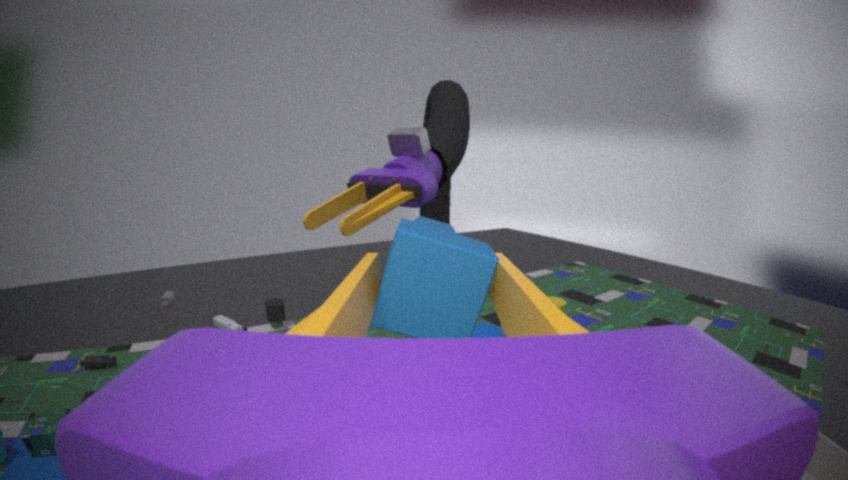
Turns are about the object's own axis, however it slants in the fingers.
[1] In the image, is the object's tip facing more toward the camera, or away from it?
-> away
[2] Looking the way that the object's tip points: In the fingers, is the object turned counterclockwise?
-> no
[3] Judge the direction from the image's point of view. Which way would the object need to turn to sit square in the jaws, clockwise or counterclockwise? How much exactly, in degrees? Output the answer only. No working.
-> 17° counterclockwise
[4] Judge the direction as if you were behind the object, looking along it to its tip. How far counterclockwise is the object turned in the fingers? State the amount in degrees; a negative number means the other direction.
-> -17
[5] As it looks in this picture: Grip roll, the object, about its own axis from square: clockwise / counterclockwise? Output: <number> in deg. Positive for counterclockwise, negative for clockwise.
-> -17
